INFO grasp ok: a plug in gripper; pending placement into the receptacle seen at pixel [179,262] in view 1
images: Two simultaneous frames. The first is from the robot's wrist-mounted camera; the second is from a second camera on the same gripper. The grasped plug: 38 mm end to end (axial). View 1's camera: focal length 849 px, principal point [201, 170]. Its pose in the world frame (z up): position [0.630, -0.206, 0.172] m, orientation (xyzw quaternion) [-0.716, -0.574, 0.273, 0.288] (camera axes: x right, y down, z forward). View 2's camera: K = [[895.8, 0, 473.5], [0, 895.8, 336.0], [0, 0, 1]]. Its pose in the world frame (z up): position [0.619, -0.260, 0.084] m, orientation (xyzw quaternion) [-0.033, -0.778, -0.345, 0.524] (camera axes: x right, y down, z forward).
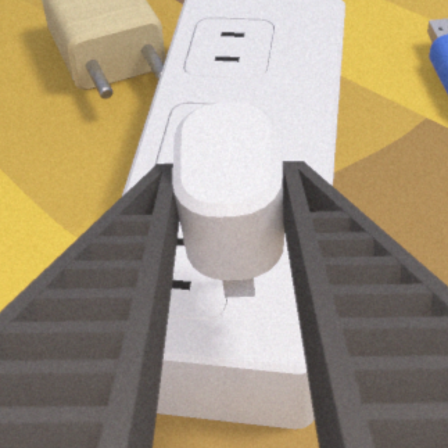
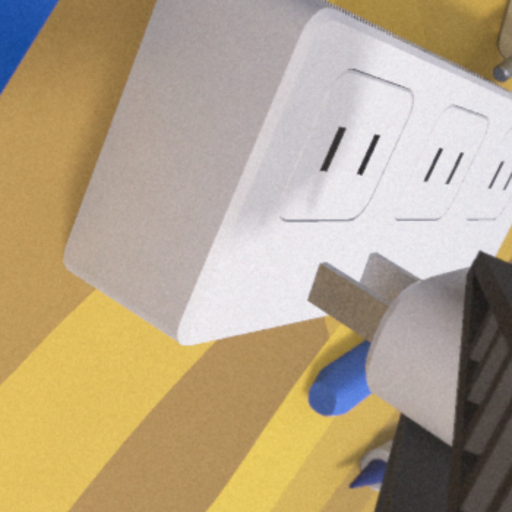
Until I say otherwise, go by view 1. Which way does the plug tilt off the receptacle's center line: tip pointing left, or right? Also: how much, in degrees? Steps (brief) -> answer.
Tip at [239, 269]
30 mm back along its center line: [229, 179]
If it were straight, that would be at [234, 164]
The difference has a component of 7.0 px left
At about 5.4 px/mm, that's 7.0 / 5.4 = 1.3 mm
Its rear end leans asin(1.3 / 30) = 2° that way, so its tip points right
Final answer: 2 degrees right
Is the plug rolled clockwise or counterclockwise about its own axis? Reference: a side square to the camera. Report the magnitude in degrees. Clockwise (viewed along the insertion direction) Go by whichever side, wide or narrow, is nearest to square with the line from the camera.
4 degrees clockwise
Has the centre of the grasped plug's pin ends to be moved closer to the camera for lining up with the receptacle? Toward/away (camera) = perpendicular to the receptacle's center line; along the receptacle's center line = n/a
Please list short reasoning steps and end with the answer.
View 1: tip at [239, 269], receptacle at [179, 262]
View 2: tip at [341, 274], receptacle at [351, 152]
Let g be the gap along the axis, d the offset away from view 1's camera, and s the offset to the right in view 1
s ≈ 13.0 mm
In view 1 it looks -2.8 mm out along the axis: 0.65 g + 0.76 d - 0.04 s = -2.8
In view 2 it looks 7.1 mm out along the axis: 0.91 g + 0.39 d + 0.15 s = 7.1
Solving: g = 11.0 mm, d = -12.4 mm
Final answer: no
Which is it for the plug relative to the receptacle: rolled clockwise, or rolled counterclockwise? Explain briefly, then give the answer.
Across its tip, its midline runs from [224, 269] to [254, 268]
Matched to the receptacle, that would run from [224, 267] to [254, 270]
So it's rolled about 9° counterclockwise
Final answer: counterclockwise
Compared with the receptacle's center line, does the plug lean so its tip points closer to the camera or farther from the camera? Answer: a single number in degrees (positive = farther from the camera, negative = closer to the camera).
+7
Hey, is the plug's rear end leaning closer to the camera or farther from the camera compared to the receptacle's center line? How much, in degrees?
7 degrees closer
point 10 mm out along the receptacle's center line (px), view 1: [176, 233]
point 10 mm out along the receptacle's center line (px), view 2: [403, 181]
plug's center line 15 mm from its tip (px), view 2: [418, 323]
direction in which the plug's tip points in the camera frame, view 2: [-0.80, -0.50, 0.33]
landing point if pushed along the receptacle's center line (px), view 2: [283, 239]
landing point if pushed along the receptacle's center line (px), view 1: [240, 301]
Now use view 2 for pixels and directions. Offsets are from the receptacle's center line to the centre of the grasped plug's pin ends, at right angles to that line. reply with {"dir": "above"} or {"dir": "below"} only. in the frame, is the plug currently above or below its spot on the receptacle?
{"dir": "below"}
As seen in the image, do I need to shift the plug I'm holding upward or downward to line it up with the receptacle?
upward
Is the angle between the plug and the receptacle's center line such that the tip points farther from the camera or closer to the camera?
farther
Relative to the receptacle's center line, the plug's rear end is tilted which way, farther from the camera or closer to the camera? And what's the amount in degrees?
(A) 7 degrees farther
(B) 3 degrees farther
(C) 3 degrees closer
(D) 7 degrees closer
D
